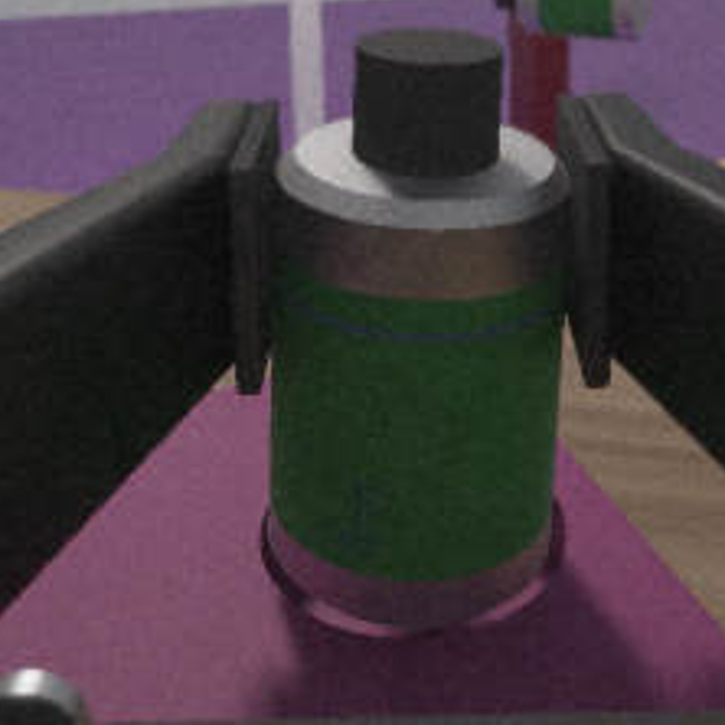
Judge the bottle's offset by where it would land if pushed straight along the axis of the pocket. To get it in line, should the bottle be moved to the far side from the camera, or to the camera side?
To the far side from the camera, 5.1 mm.
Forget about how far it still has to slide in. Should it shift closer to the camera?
No
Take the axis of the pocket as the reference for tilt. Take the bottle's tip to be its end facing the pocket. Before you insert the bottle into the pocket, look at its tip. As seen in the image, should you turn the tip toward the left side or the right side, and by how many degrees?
The right side, 3.3 degrees
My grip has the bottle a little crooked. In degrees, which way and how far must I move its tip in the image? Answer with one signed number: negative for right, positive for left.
-3.3°
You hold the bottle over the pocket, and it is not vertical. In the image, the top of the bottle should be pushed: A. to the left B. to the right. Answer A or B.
A
